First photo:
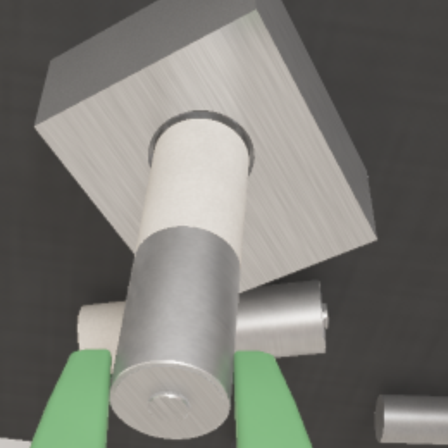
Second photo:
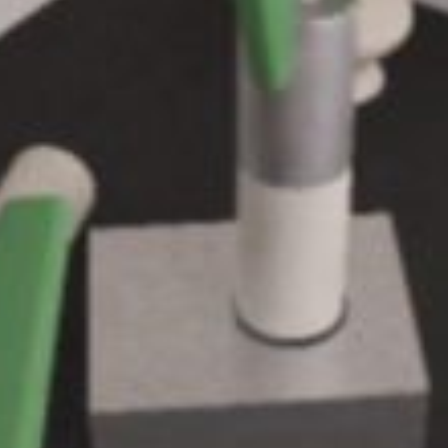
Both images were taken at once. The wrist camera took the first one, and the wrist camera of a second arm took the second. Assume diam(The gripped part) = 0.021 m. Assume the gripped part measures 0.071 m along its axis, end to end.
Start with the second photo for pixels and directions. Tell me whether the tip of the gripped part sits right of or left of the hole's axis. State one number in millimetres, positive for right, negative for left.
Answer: 0
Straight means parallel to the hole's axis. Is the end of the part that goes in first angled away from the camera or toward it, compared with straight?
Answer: toward
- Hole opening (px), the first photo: [201, 157]
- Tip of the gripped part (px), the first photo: [201, 159]
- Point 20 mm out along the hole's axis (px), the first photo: [198, 214]
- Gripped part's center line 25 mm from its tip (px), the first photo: [191, 233]
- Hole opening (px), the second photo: [289, 307]
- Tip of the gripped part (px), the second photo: [289, 305]
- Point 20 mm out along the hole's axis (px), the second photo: [290, 231]
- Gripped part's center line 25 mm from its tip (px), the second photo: [292, 204]
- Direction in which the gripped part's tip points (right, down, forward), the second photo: [-0.03, 0.78, 0.62]
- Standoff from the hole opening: 1 mm
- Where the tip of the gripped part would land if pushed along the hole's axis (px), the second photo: [289, 308]
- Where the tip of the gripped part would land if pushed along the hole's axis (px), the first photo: [201, 157]
